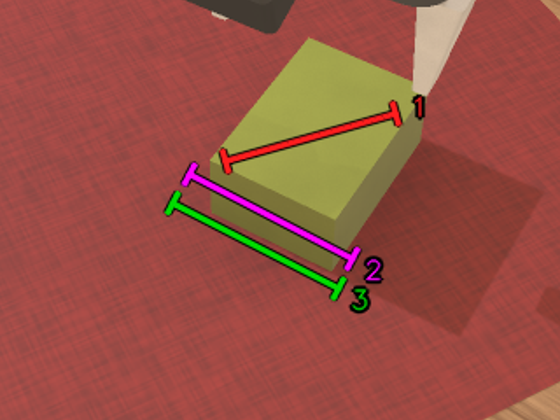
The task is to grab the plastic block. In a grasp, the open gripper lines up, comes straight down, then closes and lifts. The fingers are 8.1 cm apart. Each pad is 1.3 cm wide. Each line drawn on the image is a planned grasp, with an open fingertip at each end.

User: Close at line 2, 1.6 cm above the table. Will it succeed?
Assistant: Yes.
